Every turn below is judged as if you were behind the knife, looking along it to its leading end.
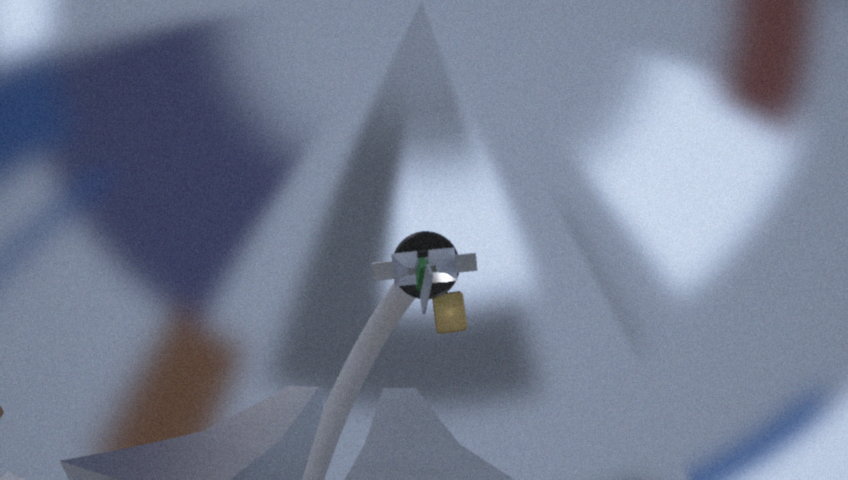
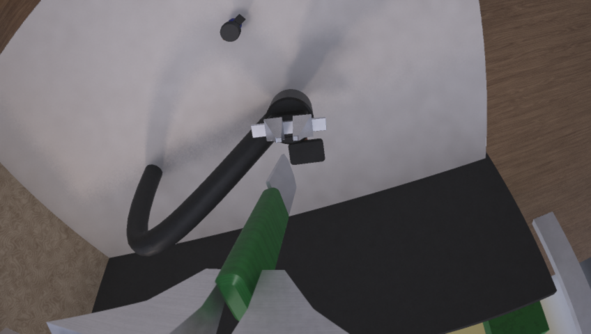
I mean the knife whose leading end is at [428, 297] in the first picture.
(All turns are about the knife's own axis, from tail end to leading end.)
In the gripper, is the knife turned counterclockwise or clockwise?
counterclockwise
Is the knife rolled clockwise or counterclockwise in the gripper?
counterclockwise
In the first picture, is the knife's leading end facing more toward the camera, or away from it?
toward
